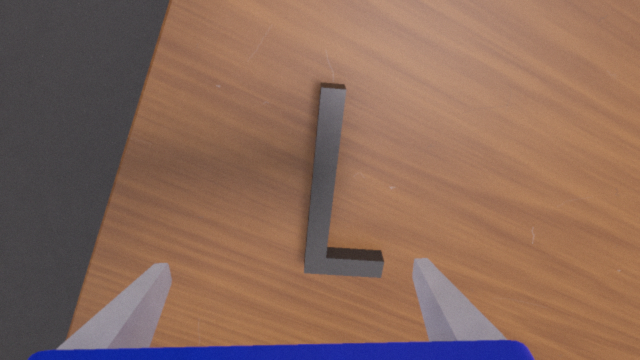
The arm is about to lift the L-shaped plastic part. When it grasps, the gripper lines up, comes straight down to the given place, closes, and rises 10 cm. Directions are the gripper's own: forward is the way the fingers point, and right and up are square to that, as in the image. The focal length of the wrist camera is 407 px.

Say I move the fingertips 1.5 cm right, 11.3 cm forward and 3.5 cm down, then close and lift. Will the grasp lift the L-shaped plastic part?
Yes.

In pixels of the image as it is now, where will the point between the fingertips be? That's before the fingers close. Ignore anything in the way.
(321, 209)
